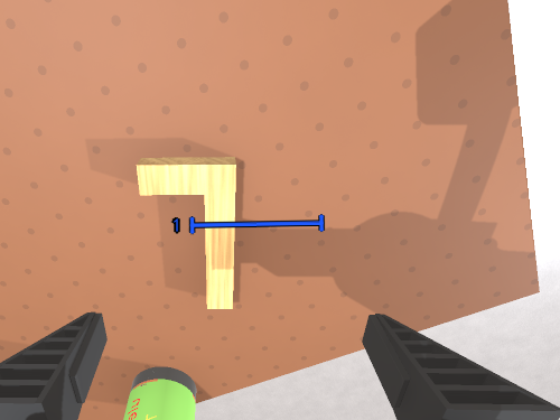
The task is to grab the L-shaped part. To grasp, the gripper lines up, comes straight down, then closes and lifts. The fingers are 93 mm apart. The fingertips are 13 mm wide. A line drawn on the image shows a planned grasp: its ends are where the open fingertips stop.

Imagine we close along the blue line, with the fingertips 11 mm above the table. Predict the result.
It's held firmly, and lifts cleanly.
